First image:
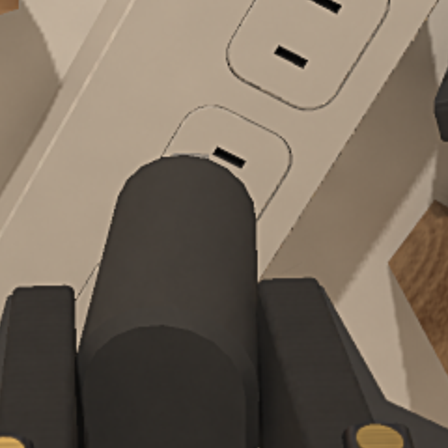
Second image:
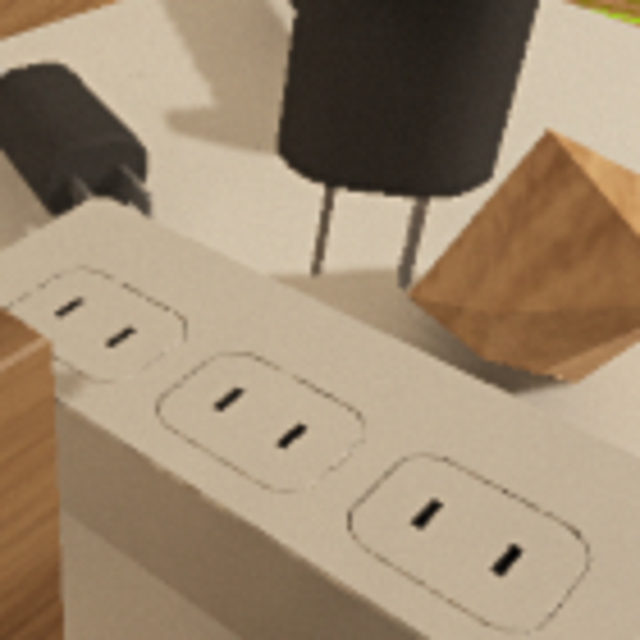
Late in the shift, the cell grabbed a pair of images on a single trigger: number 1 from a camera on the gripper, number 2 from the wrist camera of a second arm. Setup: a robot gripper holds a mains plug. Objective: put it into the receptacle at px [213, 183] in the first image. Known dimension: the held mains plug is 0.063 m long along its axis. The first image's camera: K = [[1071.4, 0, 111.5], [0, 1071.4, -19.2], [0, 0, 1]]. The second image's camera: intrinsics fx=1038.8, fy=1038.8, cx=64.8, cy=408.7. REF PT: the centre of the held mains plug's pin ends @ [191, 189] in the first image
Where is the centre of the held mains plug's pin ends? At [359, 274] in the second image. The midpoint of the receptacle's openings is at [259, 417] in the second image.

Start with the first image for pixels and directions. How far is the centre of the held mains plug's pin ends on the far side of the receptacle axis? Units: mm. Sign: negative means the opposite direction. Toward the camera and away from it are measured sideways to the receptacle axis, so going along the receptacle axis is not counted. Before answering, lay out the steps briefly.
The first image: leading end at [191, 189], receptacle at [213, 183]
The second image: leading end at [359, 274], receptacle at [259, 417]
Let g be the gap along the axis, d the offset away from the first image's camera, and s the offset to the right in the first image
s ≈ -4.4 mm
In the first image it looks 0.0 mm out along the axis: 0.45 g + 0.89 d + 0.02 s = 0.0
In the second image it looks 23.2 mm out along the axis: 0.73 g - 0.13 d - 0.67 s = 23.2
Solving: g = 25.5 mm, d = -12.8 mm
=> -12.8
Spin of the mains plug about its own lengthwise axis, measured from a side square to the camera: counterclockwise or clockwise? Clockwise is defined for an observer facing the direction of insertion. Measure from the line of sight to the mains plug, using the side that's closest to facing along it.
Counterclockwise
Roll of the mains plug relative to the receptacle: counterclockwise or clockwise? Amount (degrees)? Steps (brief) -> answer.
Across its leading end, its midline runs from [173, 188] to [209, 190]
Matched to the receptacle, that would run from [175, 180] to [206, 198]
So it's rolled about 30° counterclockwise
=> 30 degrees counterclockwise
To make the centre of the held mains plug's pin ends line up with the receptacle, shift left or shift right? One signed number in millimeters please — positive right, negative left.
4.4
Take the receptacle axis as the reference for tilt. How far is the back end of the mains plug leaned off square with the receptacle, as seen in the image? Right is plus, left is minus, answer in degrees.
-8°
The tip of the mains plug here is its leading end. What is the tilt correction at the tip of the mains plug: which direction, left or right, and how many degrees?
Left, 8°
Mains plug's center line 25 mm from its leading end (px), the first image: [182, 261]
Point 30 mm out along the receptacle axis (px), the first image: [233, 259]
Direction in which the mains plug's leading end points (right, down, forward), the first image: [0.12, -0.26, 0.96]
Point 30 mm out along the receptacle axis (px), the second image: [281, 266]
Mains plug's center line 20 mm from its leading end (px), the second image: [385, 146]
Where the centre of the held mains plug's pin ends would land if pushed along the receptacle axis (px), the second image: [333, 399]
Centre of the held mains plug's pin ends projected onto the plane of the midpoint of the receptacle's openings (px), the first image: [178, 132]
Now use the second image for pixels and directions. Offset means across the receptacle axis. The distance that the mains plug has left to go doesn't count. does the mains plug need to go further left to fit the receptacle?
yes
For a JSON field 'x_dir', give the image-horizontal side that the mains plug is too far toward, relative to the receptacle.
right
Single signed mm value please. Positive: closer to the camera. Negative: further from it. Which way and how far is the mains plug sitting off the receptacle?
-7.3
